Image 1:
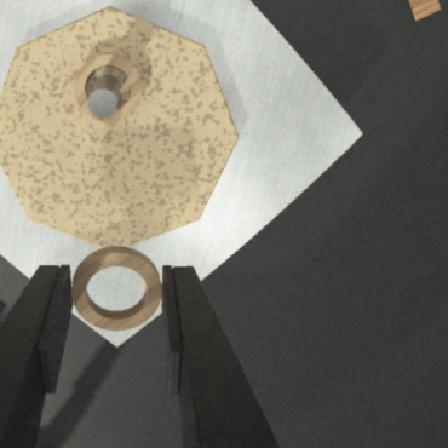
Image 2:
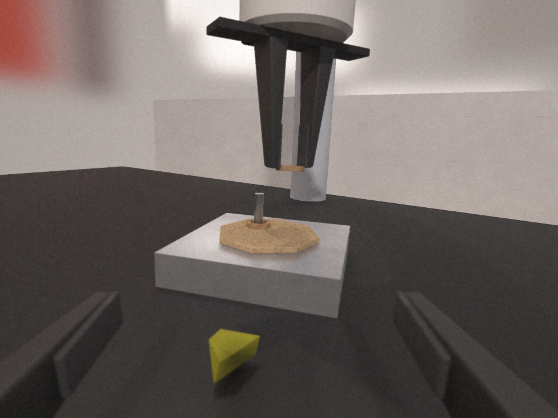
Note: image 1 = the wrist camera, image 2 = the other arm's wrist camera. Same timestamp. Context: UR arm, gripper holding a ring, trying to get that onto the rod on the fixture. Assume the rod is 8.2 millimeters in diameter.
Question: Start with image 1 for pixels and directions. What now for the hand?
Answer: Tilt the ring's rear end 3 deg to the left and 5 deg further from the camera, pivoting on its leading end. Move the ring 11.2 mm to the left and 41.1 mm nearer to the camera. Then push it straight on.
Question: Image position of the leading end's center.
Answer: (116, 285)
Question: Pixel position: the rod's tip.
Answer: (102, 103)
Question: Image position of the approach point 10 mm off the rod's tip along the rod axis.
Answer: (99, 110)
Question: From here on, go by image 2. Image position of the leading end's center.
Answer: (289, 171)
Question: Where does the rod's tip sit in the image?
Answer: (259, 193)
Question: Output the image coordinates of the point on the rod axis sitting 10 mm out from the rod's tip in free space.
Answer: (259, 182)
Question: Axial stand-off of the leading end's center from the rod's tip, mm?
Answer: 25.1 mm
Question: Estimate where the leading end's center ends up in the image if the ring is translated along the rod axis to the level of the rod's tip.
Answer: (288, 202)
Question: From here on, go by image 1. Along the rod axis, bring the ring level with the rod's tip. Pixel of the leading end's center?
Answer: (119, 241)
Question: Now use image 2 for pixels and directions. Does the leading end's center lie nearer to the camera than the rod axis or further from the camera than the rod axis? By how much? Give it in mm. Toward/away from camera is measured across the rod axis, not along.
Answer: 34.5 mm nearer
